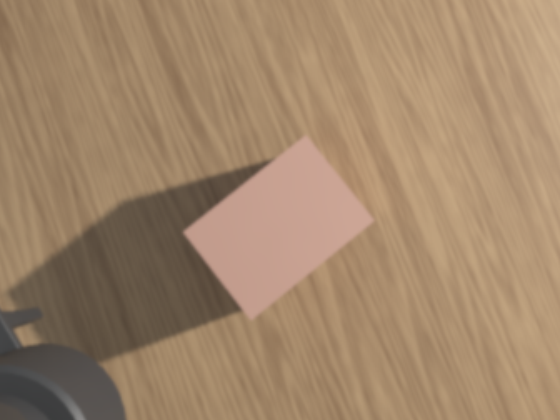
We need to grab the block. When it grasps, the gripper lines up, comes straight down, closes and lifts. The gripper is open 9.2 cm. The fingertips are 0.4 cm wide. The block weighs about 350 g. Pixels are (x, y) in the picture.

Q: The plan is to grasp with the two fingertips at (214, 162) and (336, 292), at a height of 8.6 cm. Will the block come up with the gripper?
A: No.
